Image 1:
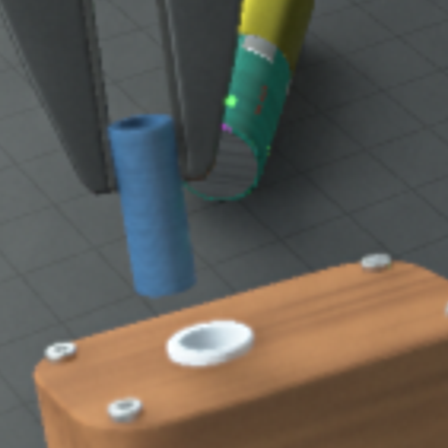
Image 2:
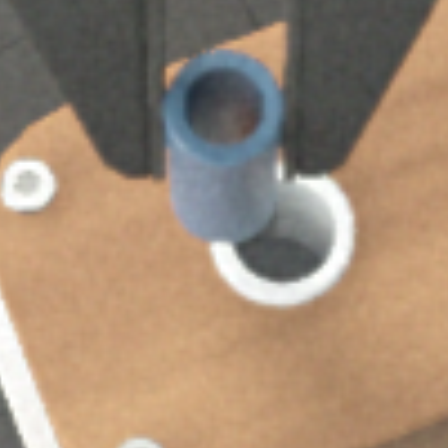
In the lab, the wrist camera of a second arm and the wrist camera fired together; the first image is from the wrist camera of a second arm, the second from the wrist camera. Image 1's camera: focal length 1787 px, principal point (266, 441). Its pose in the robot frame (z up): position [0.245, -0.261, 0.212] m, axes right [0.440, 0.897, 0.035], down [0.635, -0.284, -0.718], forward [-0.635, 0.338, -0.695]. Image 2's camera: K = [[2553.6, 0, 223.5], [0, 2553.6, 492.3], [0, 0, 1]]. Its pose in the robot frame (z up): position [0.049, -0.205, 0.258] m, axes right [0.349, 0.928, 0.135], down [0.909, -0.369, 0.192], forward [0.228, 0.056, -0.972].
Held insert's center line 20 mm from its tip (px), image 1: (143, 141)
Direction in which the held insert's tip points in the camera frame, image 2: [0.00, 0.15, 0.99]
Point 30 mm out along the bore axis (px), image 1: (177, 123)
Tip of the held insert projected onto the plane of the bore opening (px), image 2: (223, 218)
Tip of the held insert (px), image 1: (166, 285)
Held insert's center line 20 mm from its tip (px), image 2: (223, 117)
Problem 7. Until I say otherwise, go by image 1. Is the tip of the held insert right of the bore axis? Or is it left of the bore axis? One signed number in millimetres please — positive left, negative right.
4.8
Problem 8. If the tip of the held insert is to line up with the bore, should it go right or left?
Right
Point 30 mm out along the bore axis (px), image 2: (293, 123)
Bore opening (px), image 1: (210, 337)
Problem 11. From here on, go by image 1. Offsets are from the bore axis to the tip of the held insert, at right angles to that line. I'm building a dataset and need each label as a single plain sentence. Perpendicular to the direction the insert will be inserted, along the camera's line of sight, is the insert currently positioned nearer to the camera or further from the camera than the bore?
It is positioned further from the camera.
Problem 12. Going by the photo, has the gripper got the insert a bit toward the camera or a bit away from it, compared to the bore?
A bit away from the camera, 1.2 mm.
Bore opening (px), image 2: (283, 231)
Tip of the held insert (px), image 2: (223, 192)
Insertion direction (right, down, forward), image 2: [0.00, 0.15, 0.99]
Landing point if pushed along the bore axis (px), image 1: (175, 339)
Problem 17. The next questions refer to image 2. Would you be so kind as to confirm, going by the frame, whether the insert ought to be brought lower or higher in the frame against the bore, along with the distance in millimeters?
Lower, 1.0 mm
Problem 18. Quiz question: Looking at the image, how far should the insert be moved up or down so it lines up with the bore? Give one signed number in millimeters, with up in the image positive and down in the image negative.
-1.0 mm
